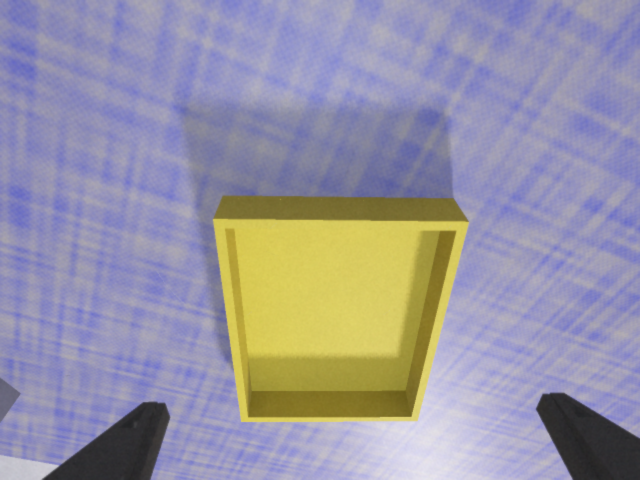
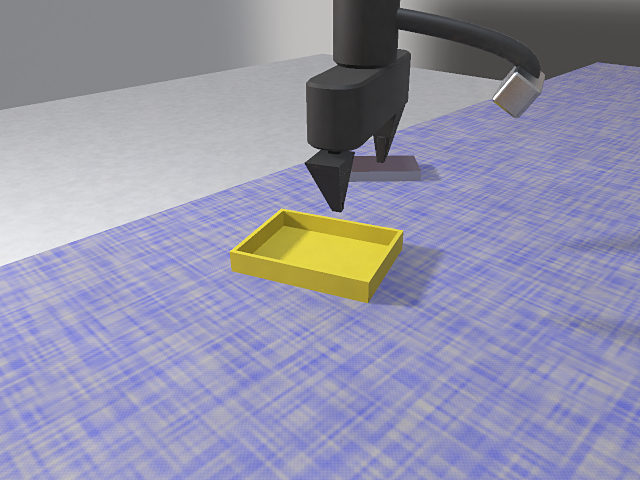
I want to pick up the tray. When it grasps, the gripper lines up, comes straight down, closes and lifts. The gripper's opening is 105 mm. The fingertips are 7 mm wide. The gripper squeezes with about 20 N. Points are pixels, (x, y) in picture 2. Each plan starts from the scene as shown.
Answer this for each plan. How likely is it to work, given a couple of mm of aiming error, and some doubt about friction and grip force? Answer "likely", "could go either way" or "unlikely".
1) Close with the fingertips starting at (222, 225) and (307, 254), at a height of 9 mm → likely
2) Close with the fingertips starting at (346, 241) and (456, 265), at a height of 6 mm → likely
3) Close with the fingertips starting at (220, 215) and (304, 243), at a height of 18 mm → could go either way
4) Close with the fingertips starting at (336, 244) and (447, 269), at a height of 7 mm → likely
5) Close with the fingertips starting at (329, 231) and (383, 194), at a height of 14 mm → likely
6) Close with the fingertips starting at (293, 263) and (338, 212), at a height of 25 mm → unlikely
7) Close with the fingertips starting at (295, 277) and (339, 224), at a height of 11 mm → likely
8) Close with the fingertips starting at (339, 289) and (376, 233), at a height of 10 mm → likely
